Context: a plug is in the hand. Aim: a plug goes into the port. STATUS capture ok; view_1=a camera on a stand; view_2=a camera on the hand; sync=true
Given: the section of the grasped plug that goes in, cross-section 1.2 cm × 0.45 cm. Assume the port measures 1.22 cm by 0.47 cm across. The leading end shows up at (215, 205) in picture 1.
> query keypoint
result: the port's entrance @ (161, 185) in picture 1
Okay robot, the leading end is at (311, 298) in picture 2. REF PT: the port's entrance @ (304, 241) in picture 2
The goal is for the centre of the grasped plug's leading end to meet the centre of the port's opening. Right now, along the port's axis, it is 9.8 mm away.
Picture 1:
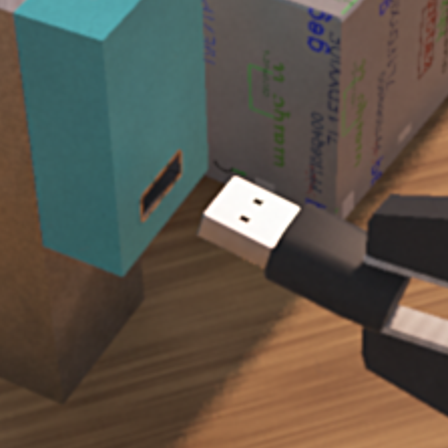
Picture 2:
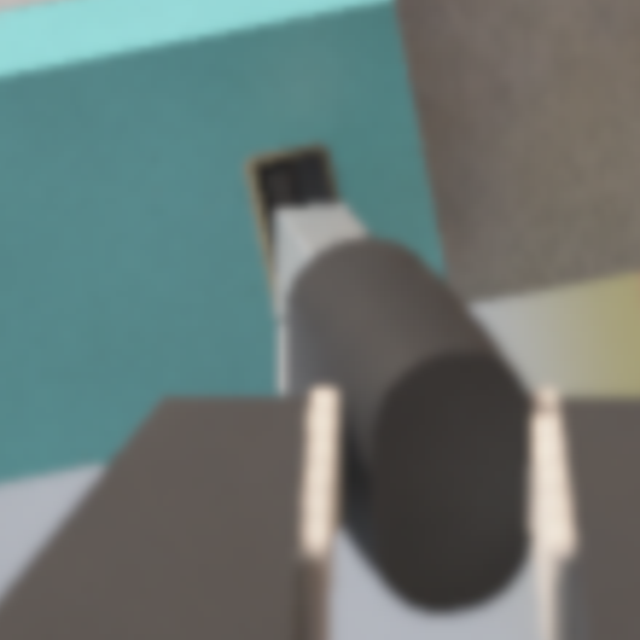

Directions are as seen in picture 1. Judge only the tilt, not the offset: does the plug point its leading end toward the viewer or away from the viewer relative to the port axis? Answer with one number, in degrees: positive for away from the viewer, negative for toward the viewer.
-10.0
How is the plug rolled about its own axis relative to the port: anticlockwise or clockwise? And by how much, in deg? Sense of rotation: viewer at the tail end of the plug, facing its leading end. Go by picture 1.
10.3° clockwise
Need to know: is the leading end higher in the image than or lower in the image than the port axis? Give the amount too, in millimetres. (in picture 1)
0 mm
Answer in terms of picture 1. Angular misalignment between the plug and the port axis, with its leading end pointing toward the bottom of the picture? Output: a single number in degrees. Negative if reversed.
-6.7
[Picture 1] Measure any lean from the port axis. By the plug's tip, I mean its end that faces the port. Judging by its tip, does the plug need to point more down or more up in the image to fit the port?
down
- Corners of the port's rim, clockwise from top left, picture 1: (179, 151), (180, 173), (142, 220), (141, 198)
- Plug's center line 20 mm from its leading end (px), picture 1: (330, 262)
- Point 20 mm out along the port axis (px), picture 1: (274, 225)
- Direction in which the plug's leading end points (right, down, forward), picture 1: [-0.86, -0.42, 0.29]
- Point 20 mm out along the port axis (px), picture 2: (317, 363)
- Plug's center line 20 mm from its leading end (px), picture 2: (396, 408)
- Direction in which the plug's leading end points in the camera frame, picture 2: [-0.27, -0.26, 0.93]
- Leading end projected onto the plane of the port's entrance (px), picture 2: (305, 241)
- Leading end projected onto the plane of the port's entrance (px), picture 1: (161, 185)
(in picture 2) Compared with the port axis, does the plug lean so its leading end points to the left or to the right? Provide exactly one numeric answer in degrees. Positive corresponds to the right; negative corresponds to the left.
-11.6
